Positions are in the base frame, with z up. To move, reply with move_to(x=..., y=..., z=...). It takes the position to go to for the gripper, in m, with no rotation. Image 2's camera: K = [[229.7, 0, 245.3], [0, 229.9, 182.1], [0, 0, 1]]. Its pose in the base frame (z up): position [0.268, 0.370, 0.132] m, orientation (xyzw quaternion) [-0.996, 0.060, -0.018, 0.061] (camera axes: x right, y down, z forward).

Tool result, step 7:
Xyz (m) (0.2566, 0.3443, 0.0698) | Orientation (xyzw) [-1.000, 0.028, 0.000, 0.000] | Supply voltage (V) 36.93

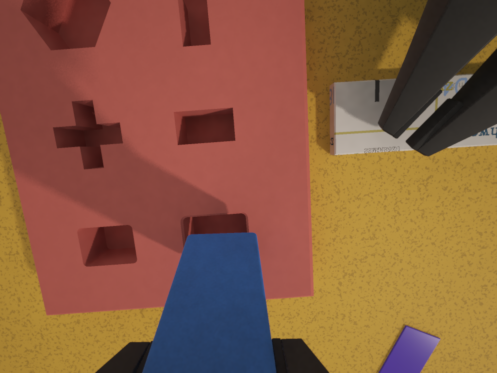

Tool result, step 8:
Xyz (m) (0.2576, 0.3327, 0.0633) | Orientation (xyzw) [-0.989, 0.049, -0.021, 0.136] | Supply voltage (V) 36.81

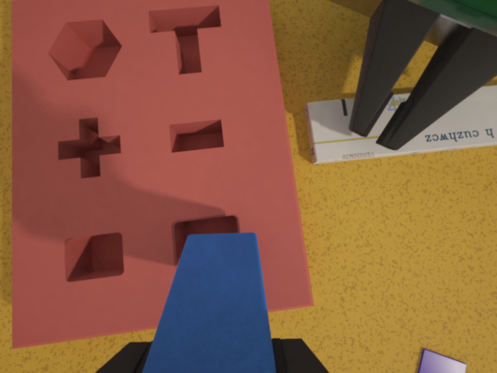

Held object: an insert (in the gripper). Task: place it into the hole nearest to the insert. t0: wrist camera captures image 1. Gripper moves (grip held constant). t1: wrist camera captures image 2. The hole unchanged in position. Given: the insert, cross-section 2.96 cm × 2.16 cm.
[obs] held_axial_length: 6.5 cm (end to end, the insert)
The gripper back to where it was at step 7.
move_to(x=0.2566, y=0.3443, z=0.0698)

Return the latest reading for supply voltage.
36.81 V
